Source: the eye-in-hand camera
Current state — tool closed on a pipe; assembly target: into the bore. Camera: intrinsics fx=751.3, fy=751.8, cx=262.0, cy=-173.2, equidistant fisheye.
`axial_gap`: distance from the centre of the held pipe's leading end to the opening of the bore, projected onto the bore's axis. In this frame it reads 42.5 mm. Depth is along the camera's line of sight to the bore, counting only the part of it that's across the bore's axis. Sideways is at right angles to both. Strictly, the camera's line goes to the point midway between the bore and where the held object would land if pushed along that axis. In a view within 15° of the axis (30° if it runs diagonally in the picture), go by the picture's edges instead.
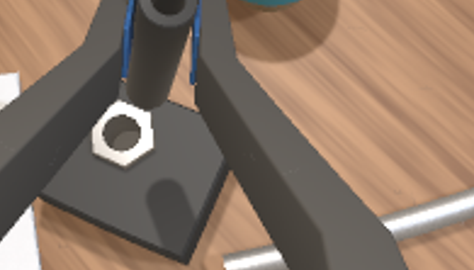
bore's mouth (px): [121, 132]
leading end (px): [147, 88]
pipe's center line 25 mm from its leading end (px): [154, 58]
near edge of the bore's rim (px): [129, 149]
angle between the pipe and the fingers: 53.2°
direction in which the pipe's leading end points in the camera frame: [-0.20, 0.59, 0.79]
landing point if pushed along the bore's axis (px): [164, 132]
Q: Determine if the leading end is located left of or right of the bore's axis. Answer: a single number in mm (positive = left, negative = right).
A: -12.4
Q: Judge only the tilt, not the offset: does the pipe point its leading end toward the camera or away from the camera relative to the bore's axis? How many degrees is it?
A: 7.3° away
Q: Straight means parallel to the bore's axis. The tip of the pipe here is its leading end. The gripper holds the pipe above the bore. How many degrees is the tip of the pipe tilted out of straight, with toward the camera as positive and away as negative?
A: -7.3°
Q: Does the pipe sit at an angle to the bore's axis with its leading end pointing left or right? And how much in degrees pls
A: 8.5° left
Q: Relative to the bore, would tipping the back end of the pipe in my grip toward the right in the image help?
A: No
